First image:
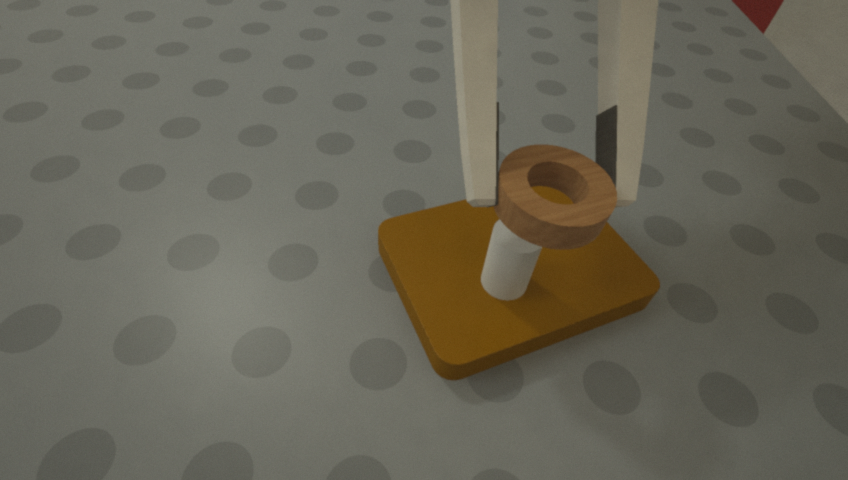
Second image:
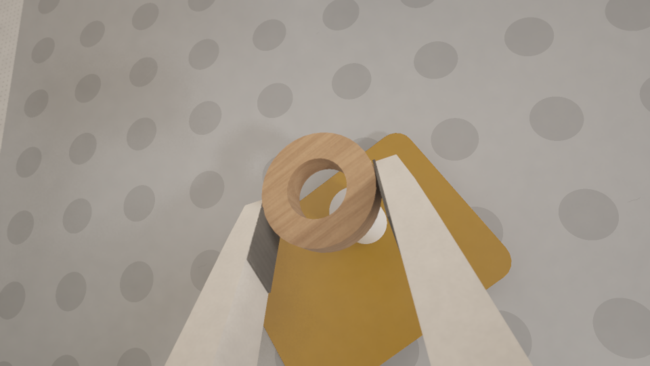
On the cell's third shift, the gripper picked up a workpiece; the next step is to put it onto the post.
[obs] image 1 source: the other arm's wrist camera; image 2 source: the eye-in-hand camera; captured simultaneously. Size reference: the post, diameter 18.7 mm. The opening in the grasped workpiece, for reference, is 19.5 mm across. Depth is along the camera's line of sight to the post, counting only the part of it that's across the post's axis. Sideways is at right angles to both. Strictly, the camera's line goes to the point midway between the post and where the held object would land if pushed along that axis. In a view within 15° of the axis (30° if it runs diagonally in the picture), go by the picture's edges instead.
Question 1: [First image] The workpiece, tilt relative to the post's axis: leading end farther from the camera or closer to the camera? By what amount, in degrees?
Farther, 1°
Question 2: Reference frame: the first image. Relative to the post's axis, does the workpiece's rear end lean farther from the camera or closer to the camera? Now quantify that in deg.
Closer, 1°
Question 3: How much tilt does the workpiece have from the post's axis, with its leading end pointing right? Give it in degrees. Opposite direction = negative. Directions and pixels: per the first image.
-3
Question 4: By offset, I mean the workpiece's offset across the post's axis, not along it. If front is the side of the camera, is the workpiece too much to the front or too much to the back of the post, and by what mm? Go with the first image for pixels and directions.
Too much to the front, 0.9 mm.
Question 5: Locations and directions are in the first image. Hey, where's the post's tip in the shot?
[518, 233]
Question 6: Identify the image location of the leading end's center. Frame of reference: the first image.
[547, 206]
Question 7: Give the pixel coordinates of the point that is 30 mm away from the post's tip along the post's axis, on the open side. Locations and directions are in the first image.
[539, 167]
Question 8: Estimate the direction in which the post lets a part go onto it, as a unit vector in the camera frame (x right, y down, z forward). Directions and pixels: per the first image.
[-0.07, 0.66, 0.75]
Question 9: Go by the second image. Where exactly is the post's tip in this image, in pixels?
[353, 210]
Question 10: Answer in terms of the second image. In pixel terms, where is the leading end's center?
[326, 196]
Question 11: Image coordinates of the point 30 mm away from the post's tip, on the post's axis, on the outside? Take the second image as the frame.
[334, 191]
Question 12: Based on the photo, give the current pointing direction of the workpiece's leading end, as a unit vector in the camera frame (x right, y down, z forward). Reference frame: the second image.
[0.30, 0.28, 0.91]
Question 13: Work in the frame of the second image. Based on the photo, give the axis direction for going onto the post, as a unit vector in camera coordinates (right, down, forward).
[0.26, 0.26, 0.93]
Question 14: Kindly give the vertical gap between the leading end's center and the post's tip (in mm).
16.6 mm
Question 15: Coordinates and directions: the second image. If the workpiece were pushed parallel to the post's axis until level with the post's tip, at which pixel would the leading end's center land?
[337, 206]
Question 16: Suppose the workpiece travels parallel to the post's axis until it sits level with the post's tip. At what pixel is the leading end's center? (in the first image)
[535, 240]
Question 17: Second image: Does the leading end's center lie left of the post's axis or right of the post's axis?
Left
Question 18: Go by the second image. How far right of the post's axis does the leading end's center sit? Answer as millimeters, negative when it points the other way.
-5.9
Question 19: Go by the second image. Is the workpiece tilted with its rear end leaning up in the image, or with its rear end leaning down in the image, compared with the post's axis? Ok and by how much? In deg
Up, 2°
